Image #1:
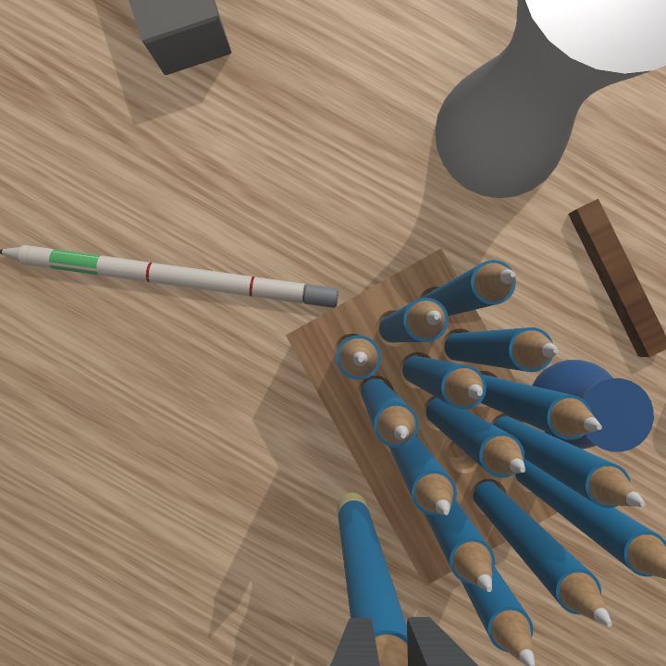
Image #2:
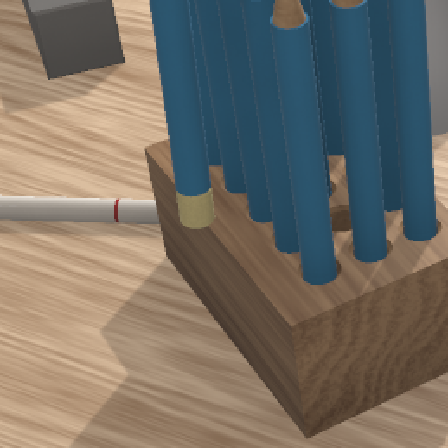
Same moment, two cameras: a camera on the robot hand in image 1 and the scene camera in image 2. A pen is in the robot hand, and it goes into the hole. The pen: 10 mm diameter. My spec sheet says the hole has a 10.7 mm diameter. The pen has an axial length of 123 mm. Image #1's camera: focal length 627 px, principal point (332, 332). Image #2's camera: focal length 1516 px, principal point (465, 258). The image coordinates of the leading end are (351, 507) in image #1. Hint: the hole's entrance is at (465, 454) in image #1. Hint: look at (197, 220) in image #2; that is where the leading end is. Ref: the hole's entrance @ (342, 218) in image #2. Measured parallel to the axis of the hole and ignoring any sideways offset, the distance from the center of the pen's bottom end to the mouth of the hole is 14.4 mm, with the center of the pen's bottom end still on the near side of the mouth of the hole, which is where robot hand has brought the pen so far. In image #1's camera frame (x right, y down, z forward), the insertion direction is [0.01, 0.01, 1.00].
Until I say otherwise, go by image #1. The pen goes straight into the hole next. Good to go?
Not yet. Swing the pen's tail end 2° left, pivoting on its leading end. Move the pen 40.7 mm right and 15.0 mm toward the top of the picture. Then push it straight in.
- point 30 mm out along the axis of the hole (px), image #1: (484, 472)
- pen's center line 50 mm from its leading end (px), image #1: (362, 553)
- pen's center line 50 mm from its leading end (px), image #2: (178, 72)
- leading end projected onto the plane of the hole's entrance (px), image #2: (204, 258)
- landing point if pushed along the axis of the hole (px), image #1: (351, 496)
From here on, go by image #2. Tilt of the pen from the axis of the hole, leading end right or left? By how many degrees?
left, 2°
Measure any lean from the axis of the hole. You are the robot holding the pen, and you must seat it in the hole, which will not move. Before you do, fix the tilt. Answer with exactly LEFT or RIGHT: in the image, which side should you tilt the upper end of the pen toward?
LEFT
